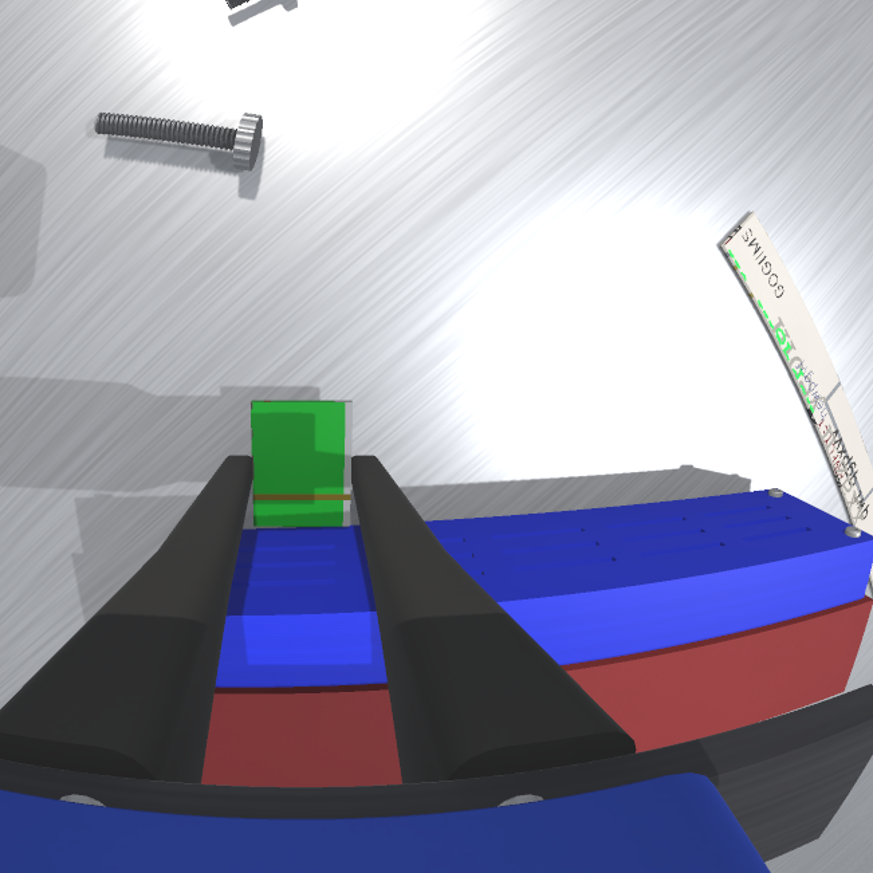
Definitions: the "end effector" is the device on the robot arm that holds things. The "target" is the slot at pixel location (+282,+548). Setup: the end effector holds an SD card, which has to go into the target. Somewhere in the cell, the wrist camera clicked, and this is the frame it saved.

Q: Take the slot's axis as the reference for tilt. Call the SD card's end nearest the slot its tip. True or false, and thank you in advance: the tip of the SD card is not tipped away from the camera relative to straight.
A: False
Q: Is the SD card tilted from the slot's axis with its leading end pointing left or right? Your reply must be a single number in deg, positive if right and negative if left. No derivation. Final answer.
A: -3
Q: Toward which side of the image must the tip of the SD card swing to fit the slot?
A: Right
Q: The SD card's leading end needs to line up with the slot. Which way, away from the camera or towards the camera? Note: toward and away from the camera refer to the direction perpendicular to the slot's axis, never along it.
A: Towards
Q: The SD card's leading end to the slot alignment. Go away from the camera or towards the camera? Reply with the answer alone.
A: Towards
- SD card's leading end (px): (301, 525)
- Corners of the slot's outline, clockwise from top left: (232, 548), (334, 544), (334, 548), (231, 552)
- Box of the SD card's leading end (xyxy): [253, 523, 349, 526]
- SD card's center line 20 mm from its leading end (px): (301, 449)
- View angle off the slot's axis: 67°
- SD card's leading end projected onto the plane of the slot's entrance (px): (302, 531)
